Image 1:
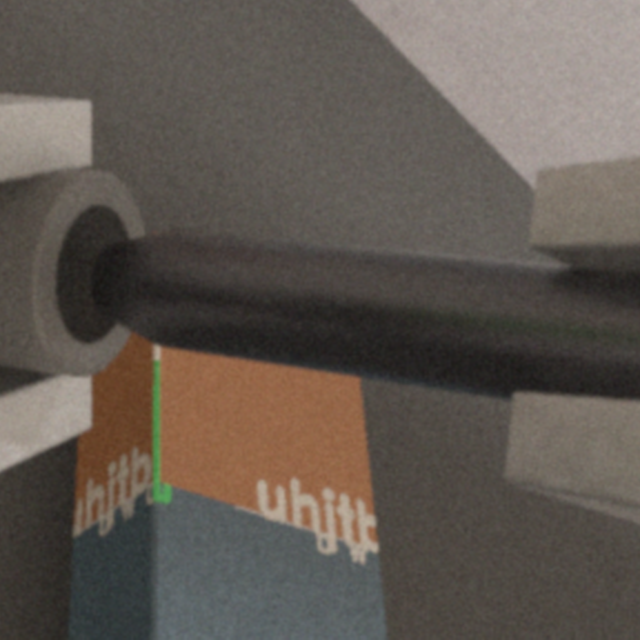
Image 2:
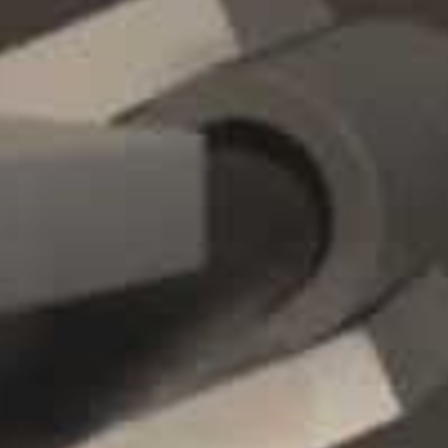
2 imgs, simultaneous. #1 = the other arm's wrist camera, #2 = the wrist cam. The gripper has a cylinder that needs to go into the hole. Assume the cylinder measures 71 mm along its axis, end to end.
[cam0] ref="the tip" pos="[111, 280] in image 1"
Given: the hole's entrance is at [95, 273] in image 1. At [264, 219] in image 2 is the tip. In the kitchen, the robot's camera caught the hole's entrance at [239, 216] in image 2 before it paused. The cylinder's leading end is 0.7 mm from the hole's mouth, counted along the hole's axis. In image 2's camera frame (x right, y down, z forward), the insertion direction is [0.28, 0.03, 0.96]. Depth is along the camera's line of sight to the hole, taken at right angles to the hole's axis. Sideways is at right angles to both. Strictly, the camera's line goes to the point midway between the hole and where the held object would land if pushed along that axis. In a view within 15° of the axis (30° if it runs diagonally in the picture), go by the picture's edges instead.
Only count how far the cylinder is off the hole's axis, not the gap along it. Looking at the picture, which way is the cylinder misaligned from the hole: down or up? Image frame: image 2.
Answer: Down
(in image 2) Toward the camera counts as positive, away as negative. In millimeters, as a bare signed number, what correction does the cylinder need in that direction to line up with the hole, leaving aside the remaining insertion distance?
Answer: -2.0
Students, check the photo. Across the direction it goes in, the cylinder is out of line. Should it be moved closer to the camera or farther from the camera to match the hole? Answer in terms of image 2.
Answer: Farther
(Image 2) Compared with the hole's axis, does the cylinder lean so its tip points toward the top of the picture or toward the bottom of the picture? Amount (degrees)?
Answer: up, 0.2°
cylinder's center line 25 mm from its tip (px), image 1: [318, 305]
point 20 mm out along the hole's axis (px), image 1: [259, 292]
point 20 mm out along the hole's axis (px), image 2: [156, 258]
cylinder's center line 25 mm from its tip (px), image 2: [160, 277]
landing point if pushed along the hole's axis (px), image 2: [267, 218]
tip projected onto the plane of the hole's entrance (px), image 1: [105, 279]
